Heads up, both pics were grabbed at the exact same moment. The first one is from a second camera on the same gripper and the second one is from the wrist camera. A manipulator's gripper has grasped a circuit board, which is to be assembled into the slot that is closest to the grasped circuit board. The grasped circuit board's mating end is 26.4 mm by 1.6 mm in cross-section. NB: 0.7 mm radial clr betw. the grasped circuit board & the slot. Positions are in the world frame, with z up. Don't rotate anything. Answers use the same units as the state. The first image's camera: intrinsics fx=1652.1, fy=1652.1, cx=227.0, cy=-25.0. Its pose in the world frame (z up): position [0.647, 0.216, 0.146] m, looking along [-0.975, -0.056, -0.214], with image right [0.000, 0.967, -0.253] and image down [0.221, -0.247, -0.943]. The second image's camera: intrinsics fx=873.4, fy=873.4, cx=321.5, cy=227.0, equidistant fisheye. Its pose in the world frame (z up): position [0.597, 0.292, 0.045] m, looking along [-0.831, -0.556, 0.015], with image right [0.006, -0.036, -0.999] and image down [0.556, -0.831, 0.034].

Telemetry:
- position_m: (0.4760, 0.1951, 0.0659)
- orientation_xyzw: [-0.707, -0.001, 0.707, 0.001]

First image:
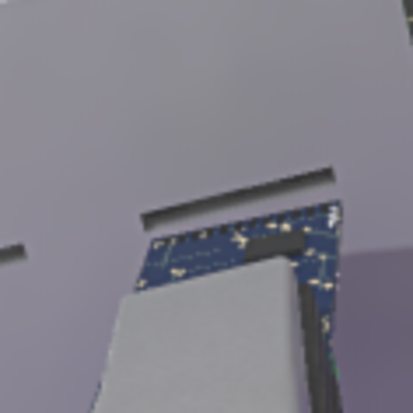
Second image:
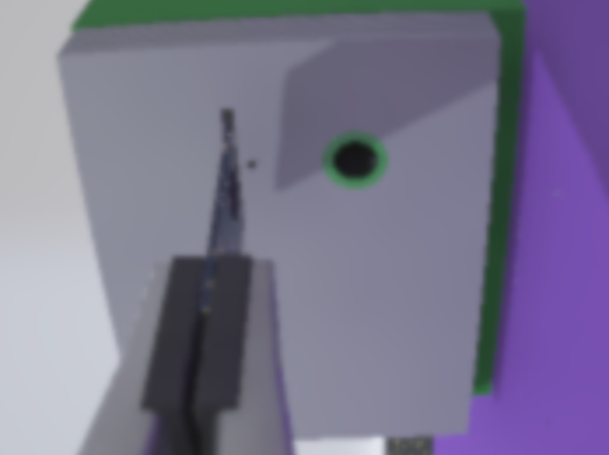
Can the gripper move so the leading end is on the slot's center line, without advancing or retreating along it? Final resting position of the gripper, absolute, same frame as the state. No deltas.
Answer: (0.4760, 0.1943, 0.0672)
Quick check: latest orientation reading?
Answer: [-0.707, -0.001, 0.707, 0.001]
